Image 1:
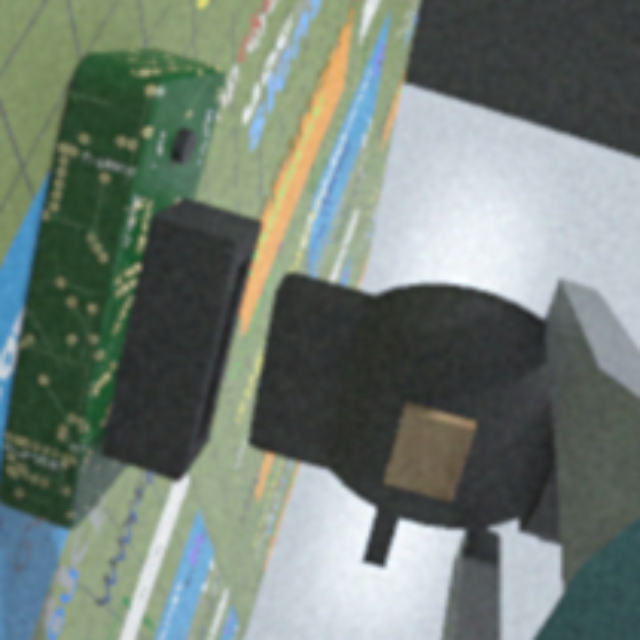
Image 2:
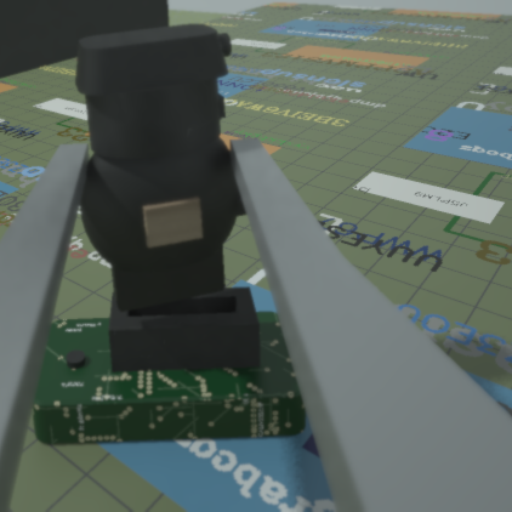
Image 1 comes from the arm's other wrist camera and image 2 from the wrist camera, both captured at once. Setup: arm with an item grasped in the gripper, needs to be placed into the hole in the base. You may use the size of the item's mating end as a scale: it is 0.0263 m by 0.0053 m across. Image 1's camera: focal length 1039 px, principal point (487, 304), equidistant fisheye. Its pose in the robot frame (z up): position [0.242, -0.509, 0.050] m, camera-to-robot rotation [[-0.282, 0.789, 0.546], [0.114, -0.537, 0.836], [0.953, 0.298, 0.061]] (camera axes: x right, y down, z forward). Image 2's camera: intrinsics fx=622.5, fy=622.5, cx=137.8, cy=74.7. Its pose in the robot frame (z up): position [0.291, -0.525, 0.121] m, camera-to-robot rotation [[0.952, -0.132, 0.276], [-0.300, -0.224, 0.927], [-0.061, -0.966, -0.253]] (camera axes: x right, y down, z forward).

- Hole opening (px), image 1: (221, 351)
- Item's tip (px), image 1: (264, 360)
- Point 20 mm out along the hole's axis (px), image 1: (354, 394)
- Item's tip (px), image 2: (170, 295)
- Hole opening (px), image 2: (182, 306)
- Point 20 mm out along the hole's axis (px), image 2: (178, 234)
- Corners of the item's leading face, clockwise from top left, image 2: (117, 299), (216, 279), (223, 291), (121, 312)
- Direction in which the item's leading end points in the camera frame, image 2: [0.09, 0.96, 0.25]
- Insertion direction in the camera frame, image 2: [0.06, 0.97, 0.25]
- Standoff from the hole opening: 7.1 mm
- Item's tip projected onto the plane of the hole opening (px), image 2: (171, 321)
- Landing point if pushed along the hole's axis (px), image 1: (215, 345)
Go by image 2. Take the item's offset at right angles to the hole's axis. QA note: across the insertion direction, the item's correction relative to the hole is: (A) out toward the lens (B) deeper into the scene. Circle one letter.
B
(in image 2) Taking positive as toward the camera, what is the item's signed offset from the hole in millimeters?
+5.7 mm
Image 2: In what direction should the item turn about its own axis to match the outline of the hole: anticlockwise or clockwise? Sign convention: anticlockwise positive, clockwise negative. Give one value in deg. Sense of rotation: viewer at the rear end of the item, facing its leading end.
-13
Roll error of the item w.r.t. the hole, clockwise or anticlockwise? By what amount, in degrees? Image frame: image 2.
Anticlockwise, 13°
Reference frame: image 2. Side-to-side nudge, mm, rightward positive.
2.8 mm
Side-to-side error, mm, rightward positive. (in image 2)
-2.8 mm
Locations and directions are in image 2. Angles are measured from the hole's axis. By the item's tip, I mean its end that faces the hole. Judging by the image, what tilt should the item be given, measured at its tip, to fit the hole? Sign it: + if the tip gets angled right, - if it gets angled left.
-2°
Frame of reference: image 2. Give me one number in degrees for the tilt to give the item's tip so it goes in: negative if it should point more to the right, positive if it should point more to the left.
+2°
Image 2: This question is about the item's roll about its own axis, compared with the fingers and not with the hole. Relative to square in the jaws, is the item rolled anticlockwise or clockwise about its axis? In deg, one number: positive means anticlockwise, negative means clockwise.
13
